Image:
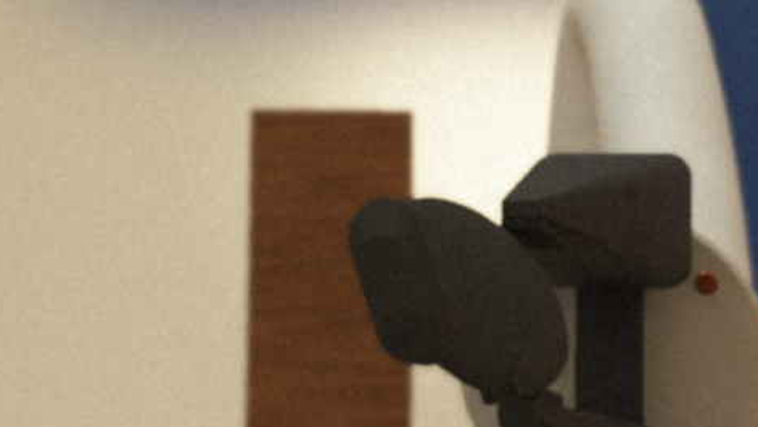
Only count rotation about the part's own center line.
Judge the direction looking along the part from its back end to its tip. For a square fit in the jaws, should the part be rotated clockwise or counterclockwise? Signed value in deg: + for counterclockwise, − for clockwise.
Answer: +19.6
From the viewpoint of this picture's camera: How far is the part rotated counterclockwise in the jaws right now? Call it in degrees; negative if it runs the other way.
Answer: +19.6
